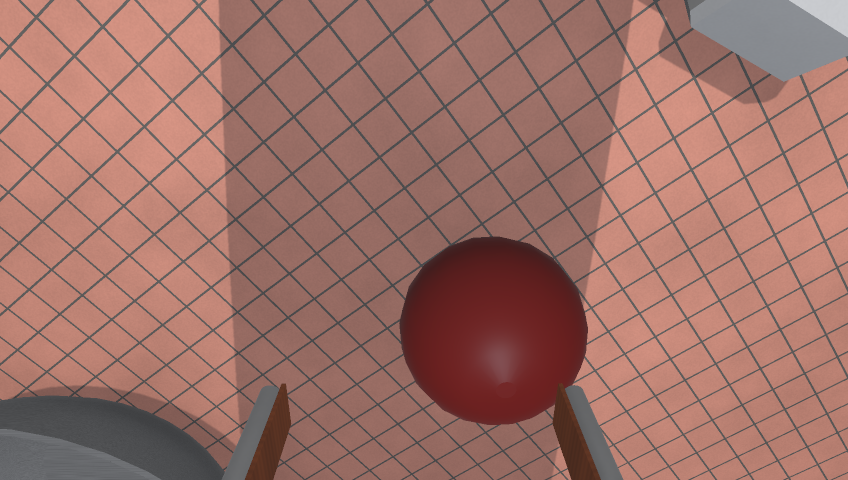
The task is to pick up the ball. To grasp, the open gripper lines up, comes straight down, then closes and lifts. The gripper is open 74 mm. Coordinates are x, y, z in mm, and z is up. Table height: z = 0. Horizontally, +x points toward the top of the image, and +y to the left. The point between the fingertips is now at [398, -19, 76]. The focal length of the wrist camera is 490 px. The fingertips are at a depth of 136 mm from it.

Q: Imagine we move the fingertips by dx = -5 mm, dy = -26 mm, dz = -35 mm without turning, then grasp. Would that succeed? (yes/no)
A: yes

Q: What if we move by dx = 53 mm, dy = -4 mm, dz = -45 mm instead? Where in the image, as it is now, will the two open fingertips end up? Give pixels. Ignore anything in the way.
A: [318, 174] and [550, 174]

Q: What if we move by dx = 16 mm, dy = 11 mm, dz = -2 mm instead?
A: [243, 351] and [520, 351]

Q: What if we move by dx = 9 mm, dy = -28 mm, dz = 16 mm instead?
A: [383, 421] and [688, 420]

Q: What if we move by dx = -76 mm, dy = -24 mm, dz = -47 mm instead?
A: [391, 465] and [564, 464]

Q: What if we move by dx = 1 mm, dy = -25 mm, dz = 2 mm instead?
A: [379, 404] and [648, 404]

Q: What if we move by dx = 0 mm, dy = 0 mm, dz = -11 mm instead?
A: [297, 378] and [545, 378]
